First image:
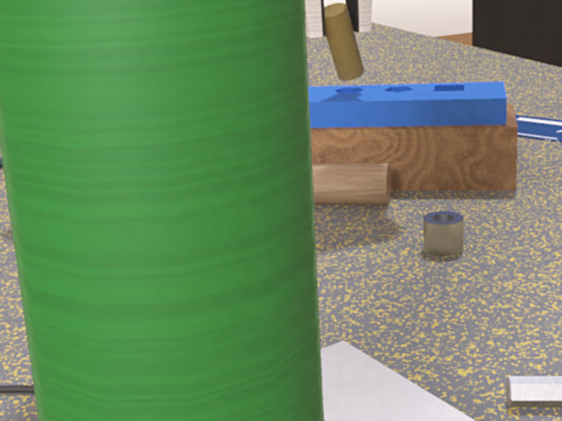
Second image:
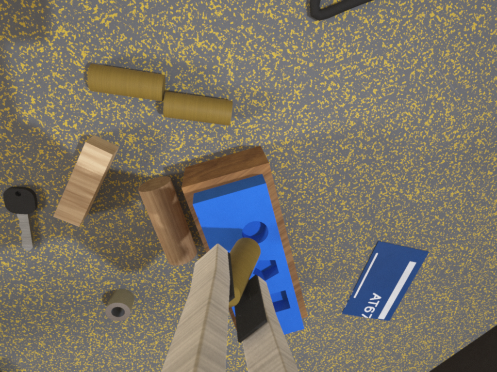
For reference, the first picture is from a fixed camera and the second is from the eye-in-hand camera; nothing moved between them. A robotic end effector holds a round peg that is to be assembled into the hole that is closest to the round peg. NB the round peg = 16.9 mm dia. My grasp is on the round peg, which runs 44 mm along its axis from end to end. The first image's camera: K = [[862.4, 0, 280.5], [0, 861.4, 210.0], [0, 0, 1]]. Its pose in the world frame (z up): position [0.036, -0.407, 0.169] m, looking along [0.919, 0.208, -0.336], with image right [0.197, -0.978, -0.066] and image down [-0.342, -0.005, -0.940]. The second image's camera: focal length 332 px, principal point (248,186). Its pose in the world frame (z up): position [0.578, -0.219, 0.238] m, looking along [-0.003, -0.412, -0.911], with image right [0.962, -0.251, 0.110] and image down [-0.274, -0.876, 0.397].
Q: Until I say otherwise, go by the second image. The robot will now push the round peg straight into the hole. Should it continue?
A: Not yet. Swing the round peg's rear end 20° to the right and 9° further from the camera, pivoting on its leading end. Move the round peg 0.007 m to the right and 0.003 m nearer to the camera. Then push it straight in.
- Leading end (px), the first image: (351,73)
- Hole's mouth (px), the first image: (349,90)
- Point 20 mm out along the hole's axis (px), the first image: (347,58)
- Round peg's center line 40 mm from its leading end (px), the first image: (334,16)
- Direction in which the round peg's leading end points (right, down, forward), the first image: [0.29, 0.76, 0.58]
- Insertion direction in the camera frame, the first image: [0.07, 0.94, 0.34]
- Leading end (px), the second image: (247,249)
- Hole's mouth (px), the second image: (255,232)
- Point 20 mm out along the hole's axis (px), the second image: (259,250)
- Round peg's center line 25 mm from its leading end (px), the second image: (235,271)
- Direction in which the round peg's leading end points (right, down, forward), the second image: [0.26, -0.31, 0.91]
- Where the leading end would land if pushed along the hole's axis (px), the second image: (245,239)
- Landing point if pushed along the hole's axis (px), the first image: (351,92)
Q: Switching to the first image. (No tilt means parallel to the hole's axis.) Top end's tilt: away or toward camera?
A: toward
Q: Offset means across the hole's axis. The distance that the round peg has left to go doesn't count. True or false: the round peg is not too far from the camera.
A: True
